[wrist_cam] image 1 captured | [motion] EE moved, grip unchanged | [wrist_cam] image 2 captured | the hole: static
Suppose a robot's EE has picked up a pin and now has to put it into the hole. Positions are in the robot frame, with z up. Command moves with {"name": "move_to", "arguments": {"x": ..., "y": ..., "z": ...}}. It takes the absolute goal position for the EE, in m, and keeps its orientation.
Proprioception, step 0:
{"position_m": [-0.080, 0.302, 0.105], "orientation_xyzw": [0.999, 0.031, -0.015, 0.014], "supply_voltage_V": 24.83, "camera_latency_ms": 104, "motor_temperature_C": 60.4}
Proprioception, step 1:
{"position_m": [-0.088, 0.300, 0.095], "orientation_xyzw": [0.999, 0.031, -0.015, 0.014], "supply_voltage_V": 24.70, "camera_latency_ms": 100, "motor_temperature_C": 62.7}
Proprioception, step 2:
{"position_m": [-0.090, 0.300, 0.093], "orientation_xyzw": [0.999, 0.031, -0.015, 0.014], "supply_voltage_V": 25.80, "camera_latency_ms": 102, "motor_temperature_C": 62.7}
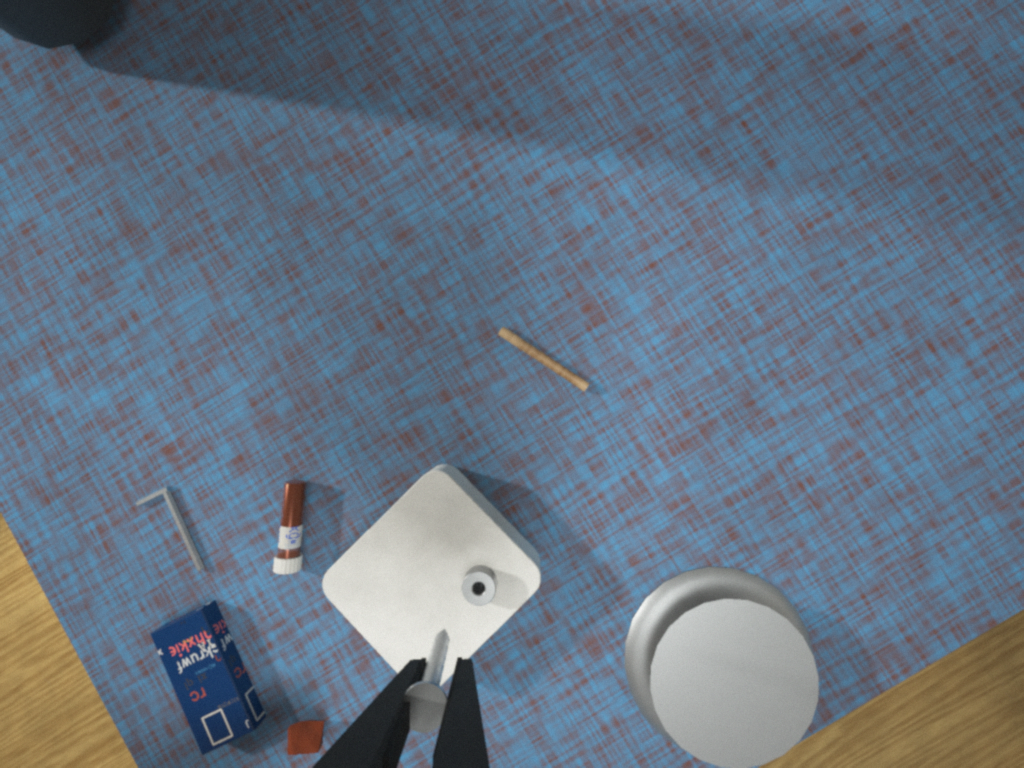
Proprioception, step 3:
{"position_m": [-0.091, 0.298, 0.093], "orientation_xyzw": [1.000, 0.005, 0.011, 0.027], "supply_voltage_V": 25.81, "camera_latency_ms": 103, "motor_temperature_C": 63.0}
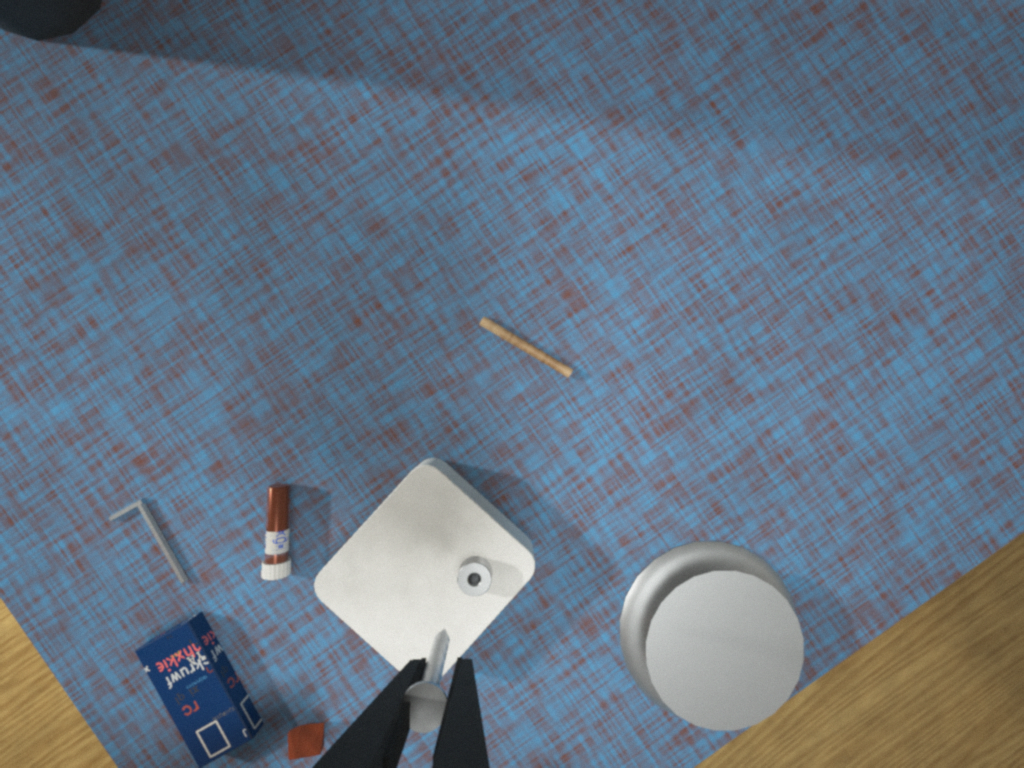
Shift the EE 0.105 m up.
{"name": "move_to", "arguments": {"x": -0.091, "y": 0.298, "z": 0.198}}
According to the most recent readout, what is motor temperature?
63.0 C
